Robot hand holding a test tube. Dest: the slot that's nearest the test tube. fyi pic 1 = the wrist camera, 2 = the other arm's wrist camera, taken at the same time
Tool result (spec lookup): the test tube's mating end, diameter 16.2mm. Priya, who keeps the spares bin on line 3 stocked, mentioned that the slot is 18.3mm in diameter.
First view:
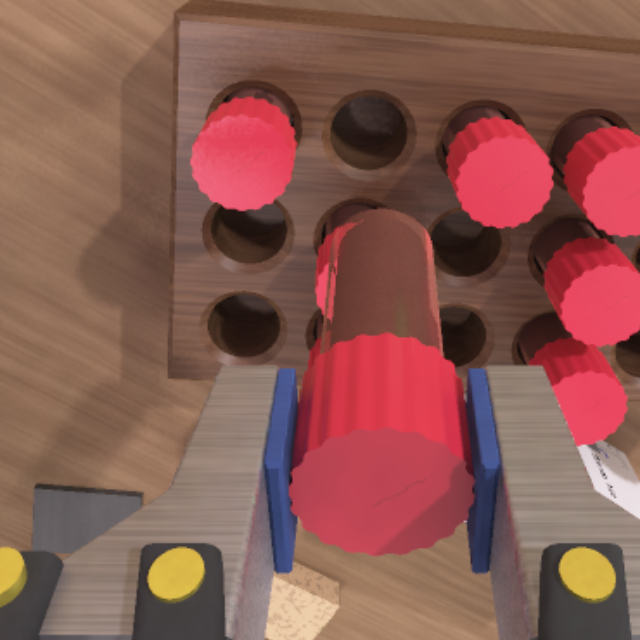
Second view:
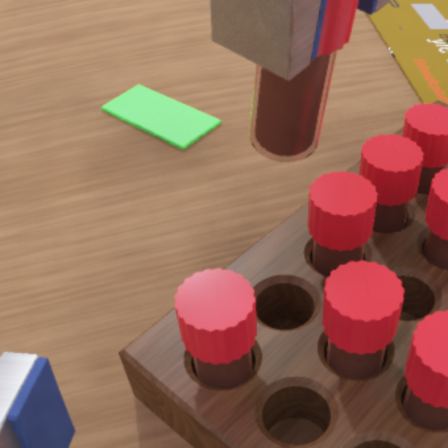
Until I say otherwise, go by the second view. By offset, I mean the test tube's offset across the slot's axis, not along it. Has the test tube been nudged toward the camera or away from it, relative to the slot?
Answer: Toward it

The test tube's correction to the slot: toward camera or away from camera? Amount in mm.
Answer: Away from camera, 1.0 mm.

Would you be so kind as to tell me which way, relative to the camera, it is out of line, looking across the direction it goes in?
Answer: Toward the camera

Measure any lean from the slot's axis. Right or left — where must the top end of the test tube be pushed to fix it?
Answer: It must be pushed to the left.

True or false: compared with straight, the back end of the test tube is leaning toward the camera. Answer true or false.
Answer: true
